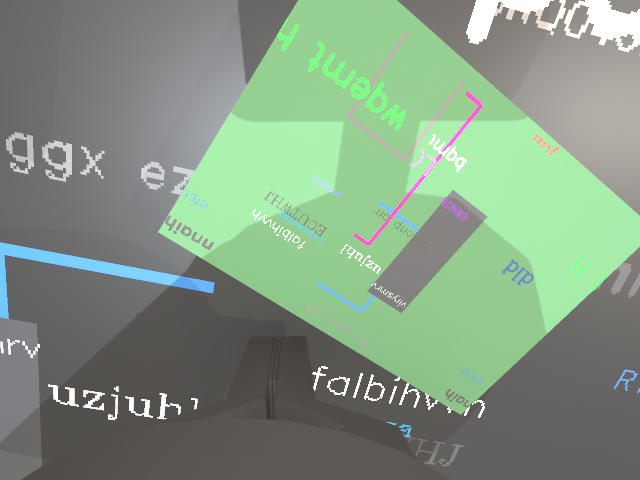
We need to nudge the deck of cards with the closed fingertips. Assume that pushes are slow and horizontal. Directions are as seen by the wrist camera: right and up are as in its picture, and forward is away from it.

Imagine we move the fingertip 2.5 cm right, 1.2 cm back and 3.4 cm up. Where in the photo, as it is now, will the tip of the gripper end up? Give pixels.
(366, 257)

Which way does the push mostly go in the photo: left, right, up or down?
up

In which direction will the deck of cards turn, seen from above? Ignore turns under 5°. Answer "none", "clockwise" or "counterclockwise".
none

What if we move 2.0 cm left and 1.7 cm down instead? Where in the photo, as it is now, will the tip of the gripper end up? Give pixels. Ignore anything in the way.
(213, 423)

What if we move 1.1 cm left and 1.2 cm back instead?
(232, 382)

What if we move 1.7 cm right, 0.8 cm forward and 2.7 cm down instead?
(335, 440)

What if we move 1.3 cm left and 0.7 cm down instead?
(238, 388)
